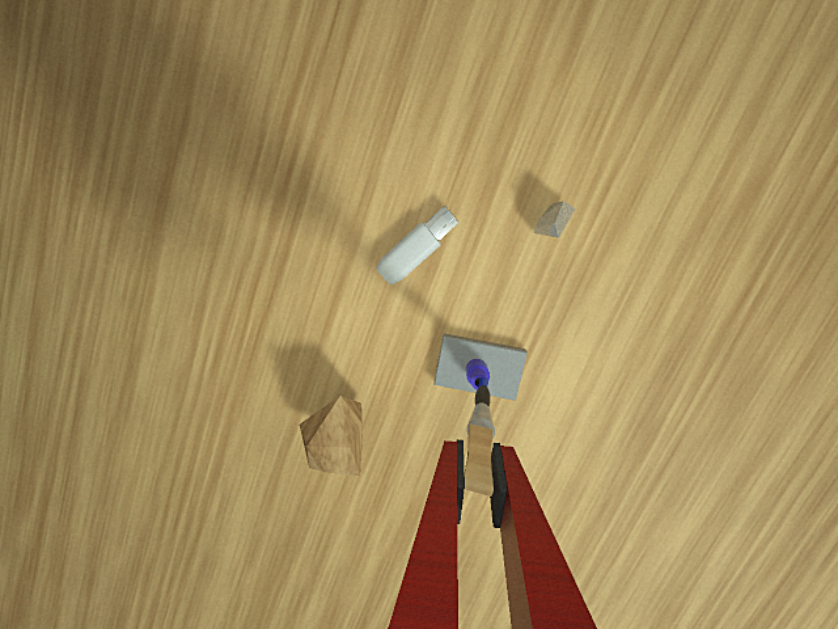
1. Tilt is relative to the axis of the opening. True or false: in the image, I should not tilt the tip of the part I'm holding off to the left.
False
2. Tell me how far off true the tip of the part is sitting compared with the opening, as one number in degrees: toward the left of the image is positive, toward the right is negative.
-6.5°
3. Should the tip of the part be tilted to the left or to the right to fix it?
The tip should be tilted to the left.
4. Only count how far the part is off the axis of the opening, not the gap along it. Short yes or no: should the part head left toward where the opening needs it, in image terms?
Yes
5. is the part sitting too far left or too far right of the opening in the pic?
too far right
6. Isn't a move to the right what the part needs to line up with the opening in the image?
No
